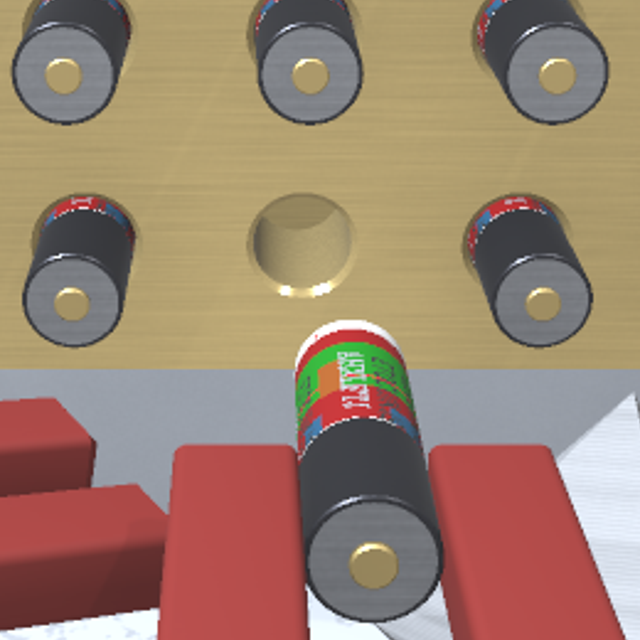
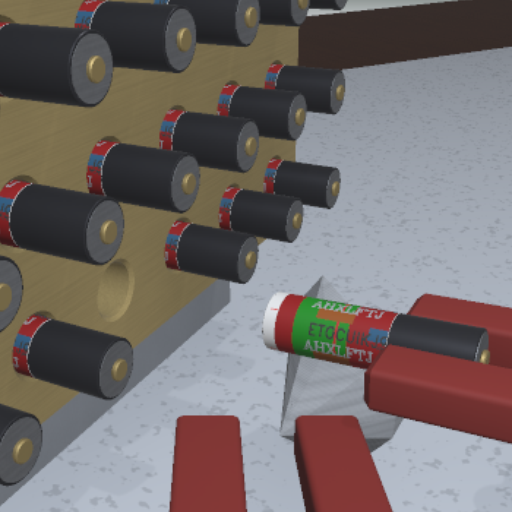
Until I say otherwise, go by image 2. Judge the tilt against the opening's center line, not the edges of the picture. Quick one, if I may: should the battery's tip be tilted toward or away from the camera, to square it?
Toward
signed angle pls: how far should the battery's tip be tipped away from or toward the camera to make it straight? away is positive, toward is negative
-2°
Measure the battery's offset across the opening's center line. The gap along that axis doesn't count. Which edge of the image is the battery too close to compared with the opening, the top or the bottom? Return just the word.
top
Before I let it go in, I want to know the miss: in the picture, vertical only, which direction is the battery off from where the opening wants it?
Up
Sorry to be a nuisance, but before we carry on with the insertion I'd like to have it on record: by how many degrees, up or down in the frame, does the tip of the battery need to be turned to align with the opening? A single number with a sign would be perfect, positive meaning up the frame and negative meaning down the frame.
+2°
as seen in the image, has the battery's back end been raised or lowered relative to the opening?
it's been raised.
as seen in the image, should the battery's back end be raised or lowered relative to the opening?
it should be lowered.
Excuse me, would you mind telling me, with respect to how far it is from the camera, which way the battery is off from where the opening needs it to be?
Too far from the camera
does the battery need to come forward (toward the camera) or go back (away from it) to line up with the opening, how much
forward, 4.5 mm
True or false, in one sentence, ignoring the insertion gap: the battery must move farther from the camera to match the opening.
False, it must not move farther from the camera.
